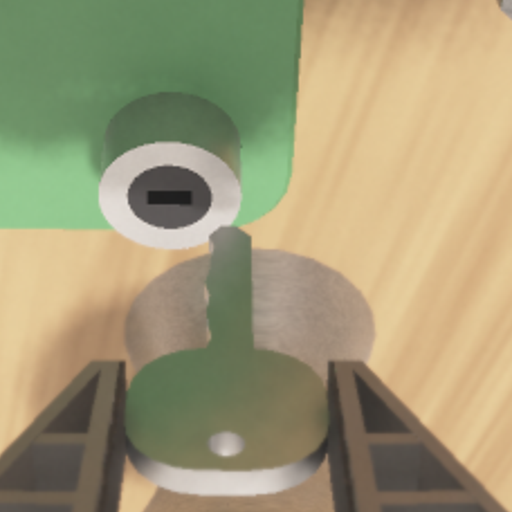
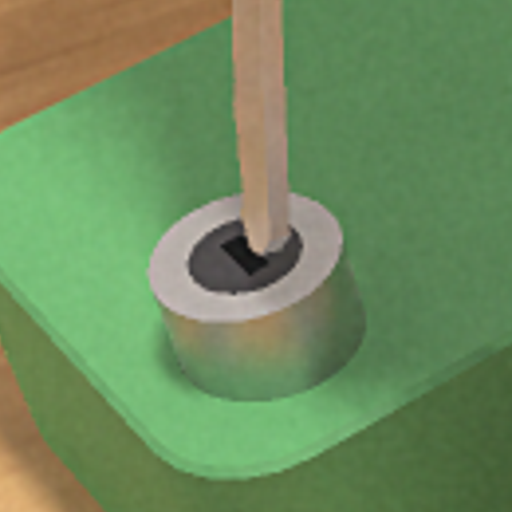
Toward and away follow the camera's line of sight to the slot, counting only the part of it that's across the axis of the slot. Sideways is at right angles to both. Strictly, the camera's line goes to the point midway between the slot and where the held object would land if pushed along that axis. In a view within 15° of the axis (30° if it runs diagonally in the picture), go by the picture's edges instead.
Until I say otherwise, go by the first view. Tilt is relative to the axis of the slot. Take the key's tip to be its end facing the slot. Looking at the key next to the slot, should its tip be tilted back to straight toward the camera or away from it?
Its tip should be tilted back toward the camera.
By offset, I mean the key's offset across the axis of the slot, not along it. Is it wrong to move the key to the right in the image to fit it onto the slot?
Yes
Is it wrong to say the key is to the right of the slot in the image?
No
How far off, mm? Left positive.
-9 mm
